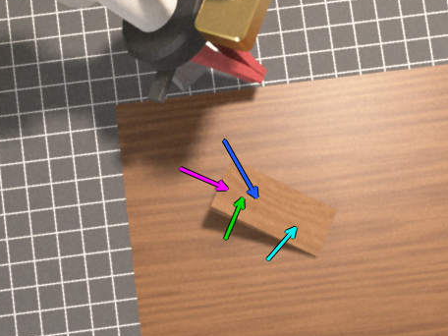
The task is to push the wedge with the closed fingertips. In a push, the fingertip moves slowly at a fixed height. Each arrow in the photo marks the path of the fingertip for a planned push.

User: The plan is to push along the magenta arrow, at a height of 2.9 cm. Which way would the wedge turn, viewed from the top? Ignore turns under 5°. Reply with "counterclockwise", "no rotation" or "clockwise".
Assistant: no rotation

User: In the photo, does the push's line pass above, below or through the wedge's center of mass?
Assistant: Through it

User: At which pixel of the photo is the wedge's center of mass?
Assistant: (259, 202)

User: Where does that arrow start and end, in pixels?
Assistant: From (180, 168) to (226, 188)
